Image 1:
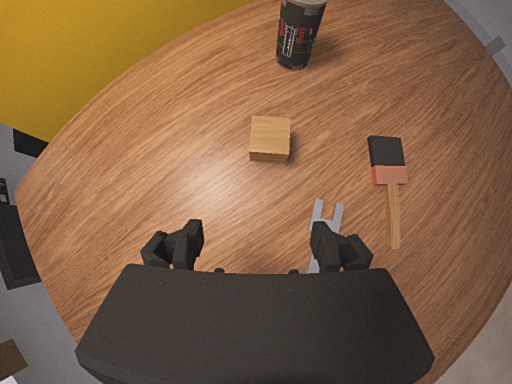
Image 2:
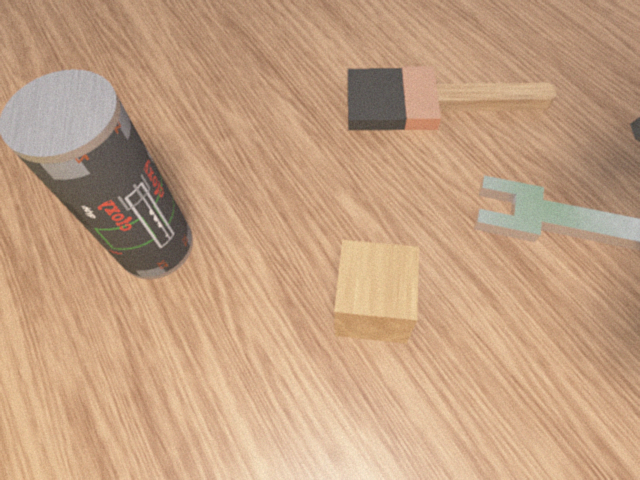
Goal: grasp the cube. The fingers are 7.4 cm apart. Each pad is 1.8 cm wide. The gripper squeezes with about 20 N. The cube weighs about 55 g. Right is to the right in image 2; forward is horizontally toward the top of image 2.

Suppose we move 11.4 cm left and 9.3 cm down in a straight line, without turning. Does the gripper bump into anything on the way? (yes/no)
yes
